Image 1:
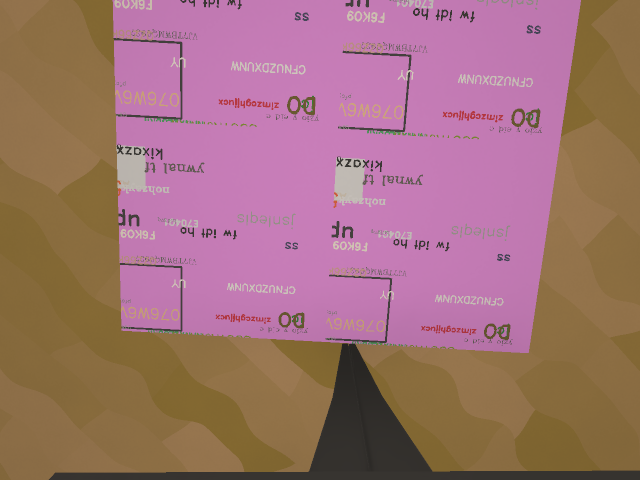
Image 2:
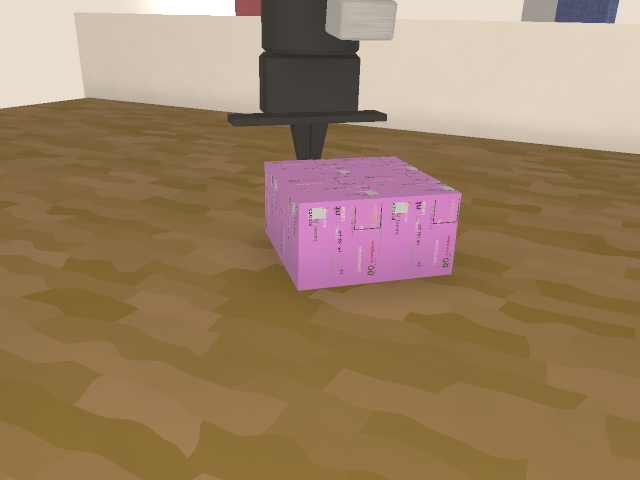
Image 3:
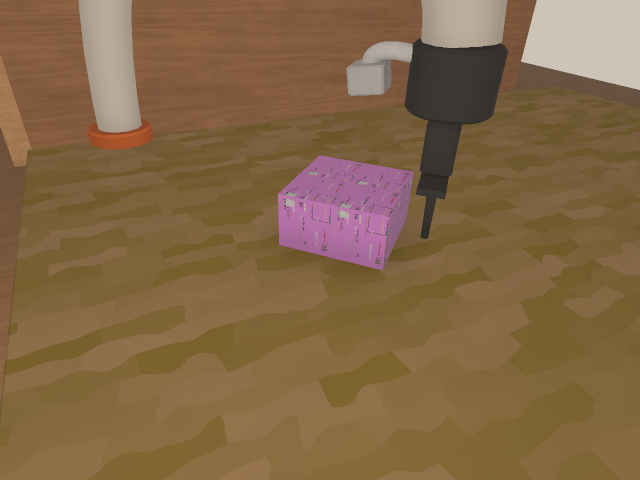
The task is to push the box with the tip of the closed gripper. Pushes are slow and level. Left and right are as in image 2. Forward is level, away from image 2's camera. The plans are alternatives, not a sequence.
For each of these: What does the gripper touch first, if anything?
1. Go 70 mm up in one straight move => Nothing
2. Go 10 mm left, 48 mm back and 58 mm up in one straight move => The box
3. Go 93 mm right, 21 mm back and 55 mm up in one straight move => The box
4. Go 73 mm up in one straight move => Nothing
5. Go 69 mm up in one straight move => Nothing
